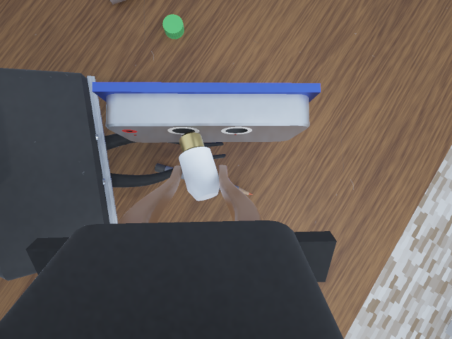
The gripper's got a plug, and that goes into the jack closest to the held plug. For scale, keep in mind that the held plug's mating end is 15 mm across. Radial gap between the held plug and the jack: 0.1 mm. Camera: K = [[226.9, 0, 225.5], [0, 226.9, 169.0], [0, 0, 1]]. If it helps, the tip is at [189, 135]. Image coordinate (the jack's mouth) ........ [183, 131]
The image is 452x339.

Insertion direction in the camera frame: [-0.01, -1.00, 0.07]
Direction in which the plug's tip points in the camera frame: [-0.30, -0.91, 0.28]
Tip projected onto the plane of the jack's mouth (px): [189, 130]
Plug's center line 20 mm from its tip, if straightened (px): [189, 165]
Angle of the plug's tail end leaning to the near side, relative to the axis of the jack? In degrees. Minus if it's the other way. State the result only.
16
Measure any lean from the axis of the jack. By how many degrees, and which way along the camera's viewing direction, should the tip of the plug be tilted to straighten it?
16° toward the camera
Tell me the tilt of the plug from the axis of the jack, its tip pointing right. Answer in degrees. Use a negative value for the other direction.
-14
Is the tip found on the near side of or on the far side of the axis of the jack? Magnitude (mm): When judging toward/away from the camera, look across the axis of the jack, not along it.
Unclear from this view: somewhere between 5.0 mm to the near side and 8.0 mm to the far side. I'd look again from closer, or from another side.
